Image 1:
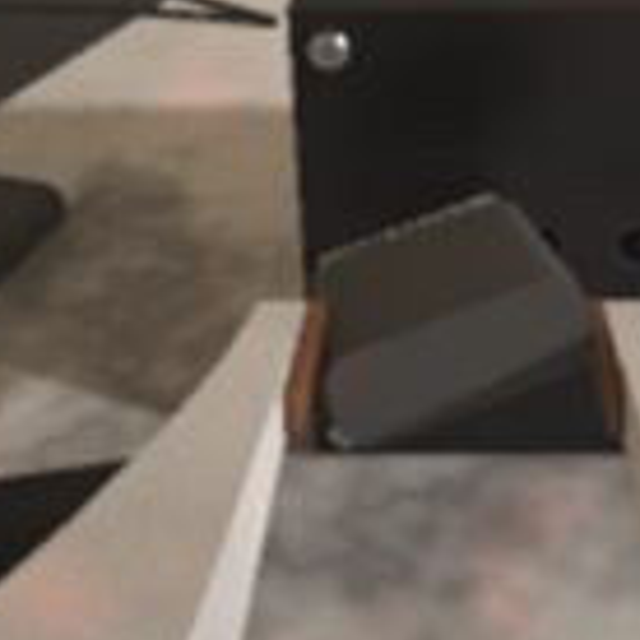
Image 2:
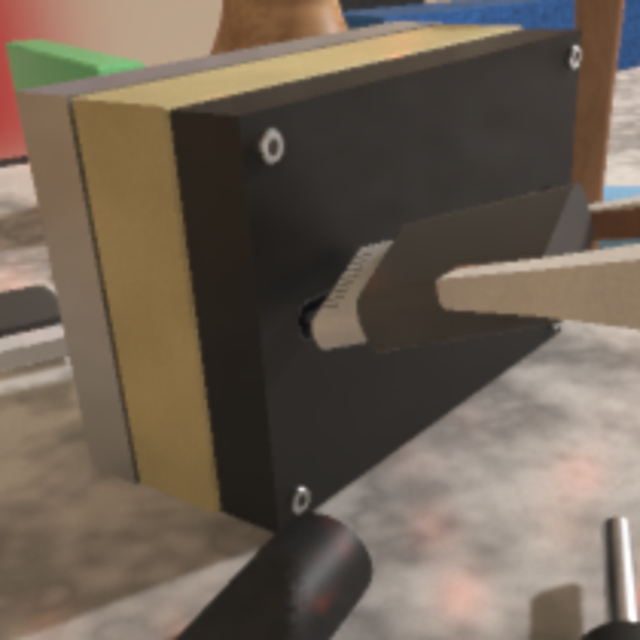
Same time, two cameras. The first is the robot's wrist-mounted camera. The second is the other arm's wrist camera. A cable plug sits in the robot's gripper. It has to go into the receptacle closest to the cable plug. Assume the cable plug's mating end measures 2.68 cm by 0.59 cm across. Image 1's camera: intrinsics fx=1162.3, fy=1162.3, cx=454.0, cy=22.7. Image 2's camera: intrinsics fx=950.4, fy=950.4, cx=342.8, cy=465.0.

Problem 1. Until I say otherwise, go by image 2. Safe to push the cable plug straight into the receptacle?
No. Tilt the cable plug's back end 20° toward the bottom of the picture, pivoting on its tip. Turn it 17° clockwise, as seen from its back end. Shift the cable plug 0.9 mm toward the bottom of the picture and 8.6 mm further from the camera. Then push it straight in.

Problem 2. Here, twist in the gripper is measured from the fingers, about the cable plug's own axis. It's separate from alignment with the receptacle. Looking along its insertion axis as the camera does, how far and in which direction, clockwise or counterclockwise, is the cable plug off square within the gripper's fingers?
It's 18° counterclockwise off square in the fingers.

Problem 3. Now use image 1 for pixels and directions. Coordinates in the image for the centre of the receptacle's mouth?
(466, 246)

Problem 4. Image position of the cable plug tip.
(413, 243)

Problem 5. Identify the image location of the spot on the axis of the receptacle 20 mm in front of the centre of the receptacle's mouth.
(468, 336)

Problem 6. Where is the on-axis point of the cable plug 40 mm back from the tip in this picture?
(460, 356)

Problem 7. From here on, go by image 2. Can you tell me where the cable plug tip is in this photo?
(343, 296)

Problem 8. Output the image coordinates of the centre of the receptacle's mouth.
(345, 301)

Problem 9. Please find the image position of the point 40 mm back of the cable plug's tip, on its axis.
(558, 252)

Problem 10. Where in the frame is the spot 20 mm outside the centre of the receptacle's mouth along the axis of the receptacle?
(435, 321)

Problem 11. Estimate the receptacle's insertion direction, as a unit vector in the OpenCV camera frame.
[-0.80, -0.27, 0.54]

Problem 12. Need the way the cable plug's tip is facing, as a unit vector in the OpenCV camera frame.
[-0.83, 0.07, 0.55]

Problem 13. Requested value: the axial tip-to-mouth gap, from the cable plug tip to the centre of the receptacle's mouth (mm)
5.6 mm

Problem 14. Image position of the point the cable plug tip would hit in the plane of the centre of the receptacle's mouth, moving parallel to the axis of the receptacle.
(319, 291)

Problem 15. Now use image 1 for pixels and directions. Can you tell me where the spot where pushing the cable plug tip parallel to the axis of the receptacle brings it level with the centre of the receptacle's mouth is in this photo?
(414, 221)

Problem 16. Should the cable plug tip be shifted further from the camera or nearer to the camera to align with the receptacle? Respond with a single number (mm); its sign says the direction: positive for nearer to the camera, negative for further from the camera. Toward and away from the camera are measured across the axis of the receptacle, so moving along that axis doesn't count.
-4.2

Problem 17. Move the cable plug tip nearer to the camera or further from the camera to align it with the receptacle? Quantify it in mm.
further, 4.2 mm
